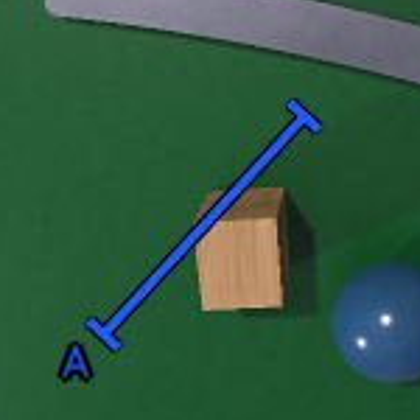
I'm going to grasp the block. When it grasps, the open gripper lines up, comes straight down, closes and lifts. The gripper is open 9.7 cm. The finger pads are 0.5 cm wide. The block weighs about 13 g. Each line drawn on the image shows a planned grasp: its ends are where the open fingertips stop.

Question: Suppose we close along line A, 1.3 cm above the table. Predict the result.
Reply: It slips out as the fingers close.
